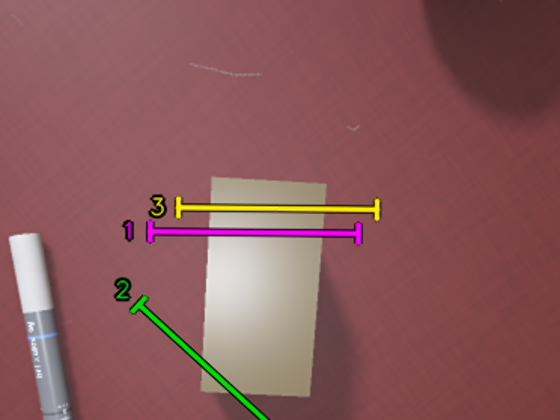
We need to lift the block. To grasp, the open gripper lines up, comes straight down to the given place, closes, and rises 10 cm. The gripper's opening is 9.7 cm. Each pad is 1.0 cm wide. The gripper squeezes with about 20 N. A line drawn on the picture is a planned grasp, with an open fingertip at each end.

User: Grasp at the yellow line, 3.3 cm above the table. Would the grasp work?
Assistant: Yes
